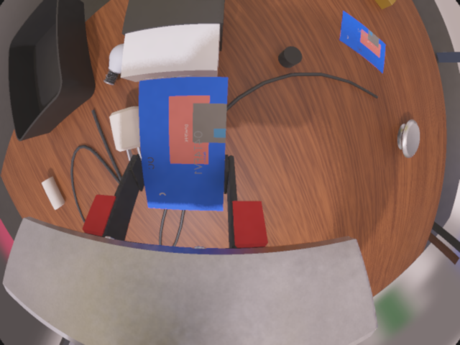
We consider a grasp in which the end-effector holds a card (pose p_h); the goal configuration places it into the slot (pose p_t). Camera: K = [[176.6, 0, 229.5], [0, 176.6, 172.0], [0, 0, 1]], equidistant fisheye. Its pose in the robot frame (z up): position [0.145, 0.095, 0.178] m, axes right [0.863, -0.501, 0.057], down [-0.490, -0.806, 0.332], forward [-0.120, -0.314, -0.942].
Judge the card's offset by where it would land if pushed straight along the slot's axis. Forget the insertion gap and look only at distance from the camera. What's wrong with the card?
Too close to the camera.

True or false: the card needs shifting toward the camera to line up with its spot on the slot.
False

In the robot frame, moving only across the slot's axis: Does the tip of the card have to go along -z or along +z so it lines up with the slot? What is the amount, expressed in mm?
Can't tell exactly from this view: somewhere between 39 mm -z and 28 mm -z. I'd look again from closer, or from another side.

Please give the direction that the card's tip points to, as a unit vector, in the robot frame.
[0.54, 0.84, 0.00]

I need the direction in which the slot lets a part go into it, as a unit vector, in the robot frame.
[0.54, 0.84, 0.00]

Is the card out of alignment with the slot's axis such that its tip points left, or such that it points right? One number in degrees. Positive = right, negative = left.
0.0

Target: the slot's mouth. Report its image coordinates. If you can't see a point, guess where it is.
(174, 76)

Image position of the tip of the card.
(181, 77)

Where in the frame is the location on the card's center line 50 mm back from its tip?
(181, 159)

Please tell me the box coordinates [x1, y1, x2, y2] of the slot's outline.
[142, 75, 207, 79]

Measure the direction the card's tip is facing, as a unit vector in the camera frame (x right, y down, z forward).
[0.04, -0.94, -0.33]

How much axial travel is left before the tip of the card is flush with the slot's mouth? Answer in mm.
8 mm

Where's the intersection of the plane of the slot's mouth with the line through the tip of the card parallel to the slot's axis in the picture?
(182, 65)

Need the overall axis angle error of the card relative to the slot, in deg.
0.0 degrees
